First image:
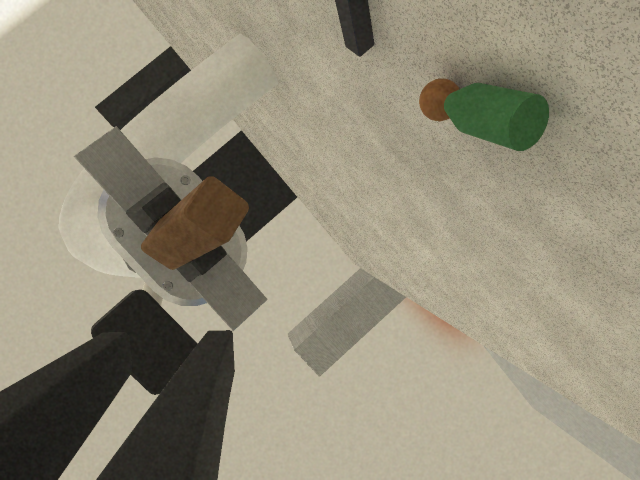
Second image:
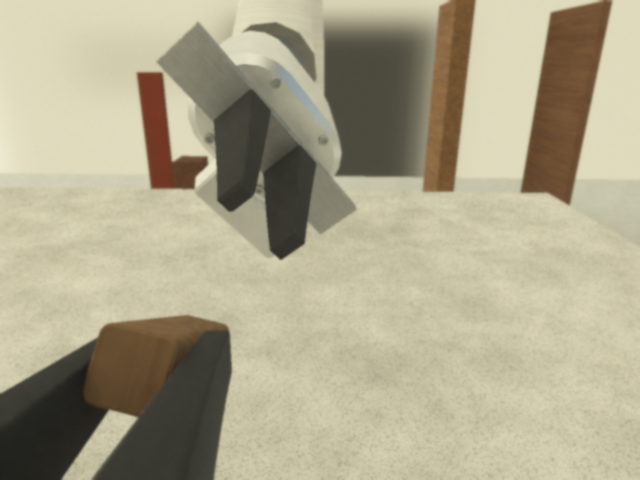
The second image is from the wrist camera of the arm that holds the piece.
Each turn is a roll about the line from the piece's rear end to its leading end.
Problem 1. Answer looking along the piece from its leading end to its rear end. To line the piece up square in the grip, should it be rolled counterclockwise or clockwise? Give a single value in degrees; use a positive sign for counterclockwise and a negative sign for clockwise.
-14.3
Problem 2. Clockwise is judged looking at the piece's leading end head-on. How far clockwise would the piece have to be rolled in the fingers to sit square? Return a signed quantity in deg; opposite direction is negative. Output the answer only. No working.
14.3
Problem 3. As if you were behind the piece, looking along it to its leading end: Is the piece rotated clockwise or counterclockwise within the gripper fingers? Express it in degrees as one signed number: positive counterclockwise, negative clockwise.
-14.3
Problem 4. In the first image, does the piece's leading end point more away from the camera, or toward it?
toward
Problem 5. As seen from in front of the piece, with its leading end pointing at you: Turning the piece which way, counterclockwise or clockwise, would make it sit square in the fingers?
clockwise
